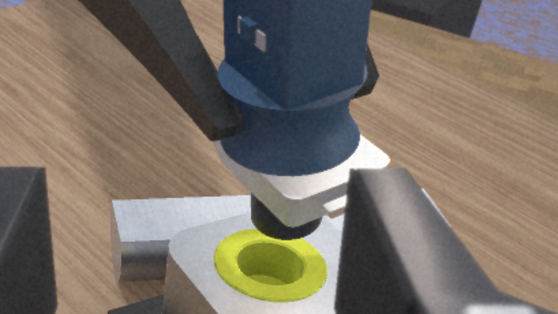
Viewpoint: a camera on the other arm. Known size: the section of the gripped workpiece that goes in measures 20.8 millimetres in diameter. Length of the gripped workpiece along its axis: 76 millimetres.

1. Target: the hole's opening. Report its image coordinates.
(270, 261)
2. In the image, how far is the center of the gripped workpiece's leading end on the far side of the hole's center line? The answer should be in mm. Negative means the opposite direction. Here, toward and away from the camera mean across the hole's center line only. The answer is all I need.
-1.6
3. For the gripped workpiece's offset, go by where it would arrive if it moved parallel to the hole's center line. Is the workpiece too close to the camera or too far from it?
Too close
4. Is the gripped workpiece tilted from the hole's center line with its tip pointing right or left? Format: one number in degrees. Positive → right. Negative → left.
+8
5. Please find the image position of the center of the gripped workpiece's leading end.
(286, 218)
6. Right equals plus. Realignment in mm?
-1.9 mm
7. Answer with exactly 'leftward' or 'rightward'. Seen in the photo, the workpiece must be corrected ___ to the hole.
leftward
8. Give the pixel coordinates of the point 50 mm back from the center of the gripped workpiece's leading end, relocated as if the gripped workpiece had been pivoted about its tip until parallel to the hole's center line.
(320, 58)
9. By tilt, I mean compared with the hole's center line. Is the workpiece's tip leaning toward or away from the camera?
It's leaning away from the camera.
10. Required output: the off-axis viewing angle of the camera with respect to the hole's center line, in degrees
52°
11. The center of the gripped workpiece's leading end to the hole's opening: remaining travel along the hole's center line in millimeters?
18.2 mm
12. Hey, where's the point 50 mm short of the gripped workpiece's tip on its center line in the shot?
(291, 63)
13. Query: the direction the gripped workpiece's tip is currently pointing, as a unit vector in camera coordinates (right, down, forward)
[0.08, 0.72, 0.69]
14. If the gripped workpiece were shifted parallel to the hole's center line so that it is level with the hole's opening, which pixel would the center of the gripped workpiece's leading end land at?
(276, 265)
